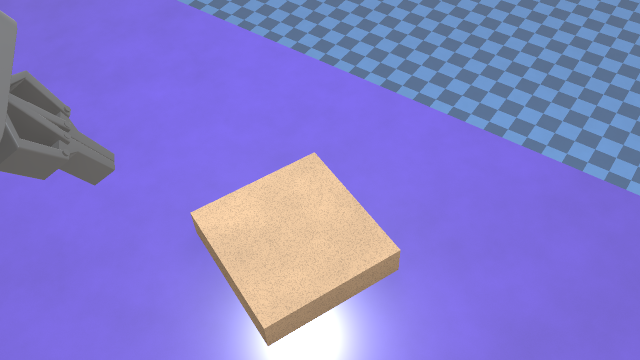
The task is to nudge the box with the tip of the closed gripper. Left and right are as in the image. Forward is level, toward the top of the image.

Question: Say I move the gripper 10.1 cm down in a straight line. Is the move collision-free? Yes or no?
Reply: Yes
